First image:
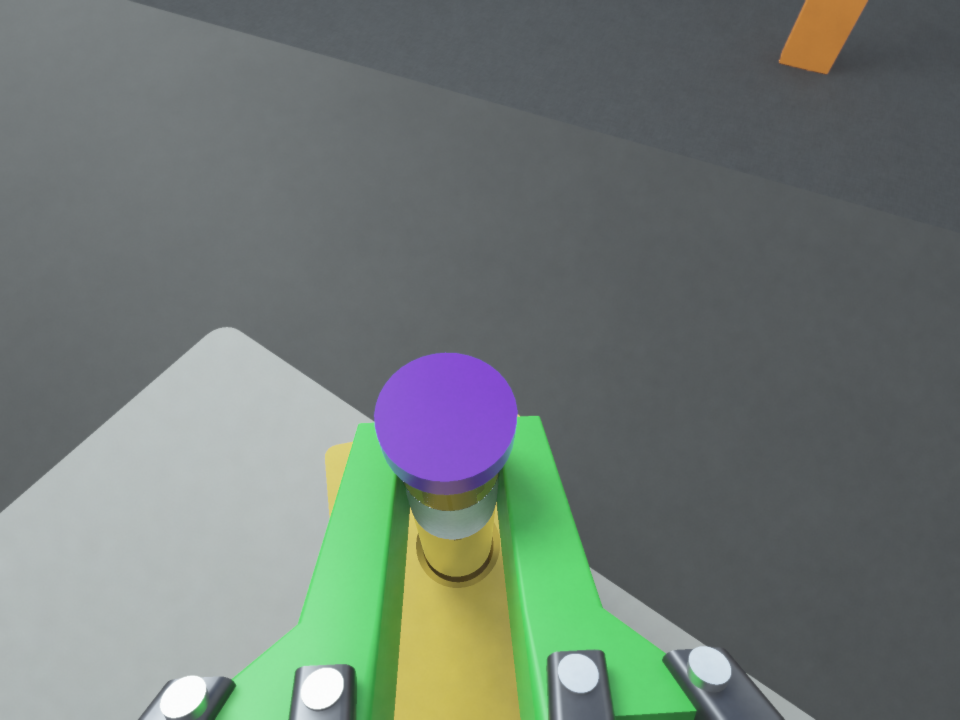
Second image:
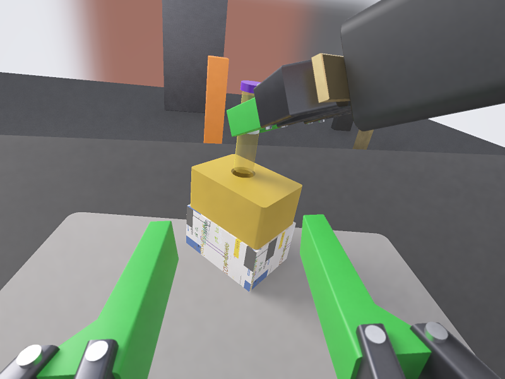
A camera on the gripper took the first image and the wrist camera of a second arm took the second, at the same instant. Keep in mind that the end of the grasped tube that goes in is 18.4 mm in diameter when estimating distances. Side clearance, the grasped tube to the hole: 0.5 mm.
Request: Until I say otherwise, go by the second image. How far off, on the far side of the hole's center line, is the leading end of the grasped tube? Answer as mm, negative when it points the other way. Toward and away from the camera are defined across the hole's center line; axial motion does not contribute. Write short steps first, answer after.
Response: The second image: bottom at [243, 169], hole at [243, 172]
The first image: bottom at [457, 541], hole at [458, 543]
Let g be the gap along the axis, d the offset away from the second image's camera, and s the offset to the right in the second image
s ≈ -0.1 mm
In the second image it looks 2.2 mm out along the axis: 0.9 g + 0.43 d = 2.2
In the first image it looks -0.3 mm across the axis (right is positive): 0.71 d + 0.7 s = -0.3
Solving: g = 2.6 mm, d = -0.3 mm
Answer: -0.3
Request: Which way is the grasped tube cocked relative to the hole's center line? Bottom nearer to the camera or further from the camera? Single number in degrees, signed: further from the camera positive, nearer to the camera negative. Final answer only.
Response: 0
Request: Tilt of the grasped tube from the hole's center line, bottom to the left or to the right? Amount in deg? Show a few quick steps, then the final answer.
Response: Bottom at [243, 169]
50 mm back along its center line: [250, 116]
If it were straight, that would be at [250, 116]
The difference has a component of 0.0 px to the right
At about 1.19 px/mm, that's 0.0 / 1.19 = 0.0 mm
Its top leans asin(0.0 / 50) = 0° that way
Answer: 0°
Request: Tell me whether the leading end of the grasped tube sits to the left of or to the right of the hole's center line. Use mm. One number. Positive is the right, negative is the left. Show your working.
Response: Bottom at [243, 169], hole at [243, 172]
Gap along the axis ≈ 2.5 mm
Pushed straight in, it lands at [243, 172]
Its miss has a component of 0.1 px to the left
Scale that way ≈ 1.07 px/mm
Offset = 0.1 / 1.07 = 0.1 mm
Answer: -0.1
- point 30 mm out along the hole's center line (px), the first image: [455, 509]
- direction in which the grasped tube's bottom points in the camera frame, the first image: [-0.01, 0.53, 0.85]
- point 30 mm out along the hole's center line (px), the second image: [247, 141]
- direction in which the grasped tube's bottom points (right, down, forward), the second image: [-0.14, 0.86, 0.49]
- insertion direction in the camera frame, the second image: [-0.14, 0.86, 0.48]
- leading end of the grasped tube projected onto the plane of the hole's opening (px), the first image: [457, 543]
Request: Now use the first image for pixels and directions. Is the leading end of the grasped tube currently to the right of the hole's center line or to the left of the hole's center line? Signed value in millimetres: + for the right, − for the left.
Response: -0.2
